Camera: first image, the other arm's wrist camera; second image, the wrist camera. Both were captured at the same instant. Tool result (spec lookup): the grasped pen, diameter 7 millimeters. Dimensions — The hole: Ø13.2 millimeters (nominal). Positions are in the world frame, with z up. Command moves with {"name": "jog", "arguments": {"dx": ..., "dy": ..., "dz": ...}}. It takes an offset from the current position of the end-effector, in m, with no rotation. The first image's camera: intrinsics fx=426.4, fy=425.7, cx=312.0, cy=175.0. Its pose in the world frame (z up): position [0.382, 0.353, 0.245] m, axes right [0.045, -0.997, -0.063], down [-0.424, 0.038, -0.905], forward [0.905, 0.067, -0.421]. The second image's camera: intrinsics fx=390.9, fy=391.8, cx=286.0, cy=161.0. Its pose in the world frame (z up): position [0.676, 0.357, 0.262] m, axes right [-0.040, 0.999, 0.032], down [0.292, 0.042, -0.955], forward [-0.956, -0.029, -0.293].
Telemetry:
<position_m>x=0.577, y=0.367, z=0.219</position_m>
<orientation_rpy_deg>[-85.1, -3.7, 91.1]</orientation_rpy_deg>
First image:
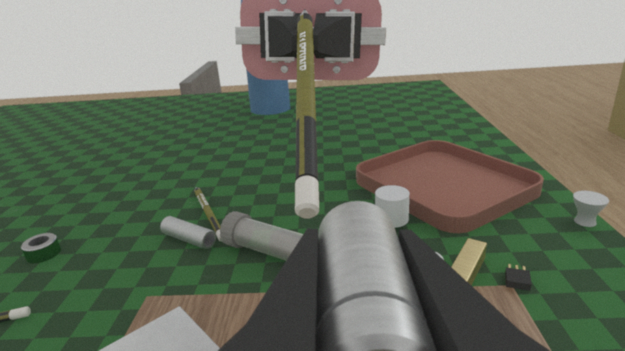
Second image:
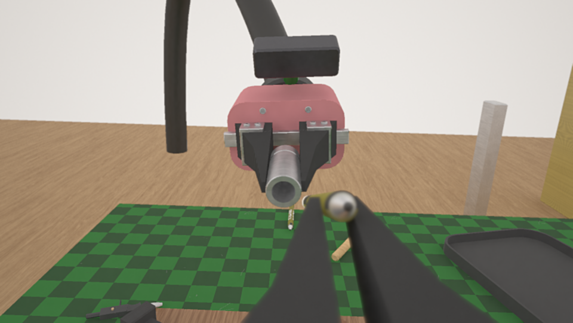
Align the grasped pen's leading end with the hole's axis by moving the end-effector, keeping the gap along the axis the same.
{"name": "jog", "arguments": {"dx": 0.000, "dy": -0.013, "dz": -0.001}}
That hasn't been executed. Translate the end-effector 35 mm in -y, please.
{"name": "jog", "arguments": {"dx": 0.000, "dy": -0.035, "dz": 0.000}}
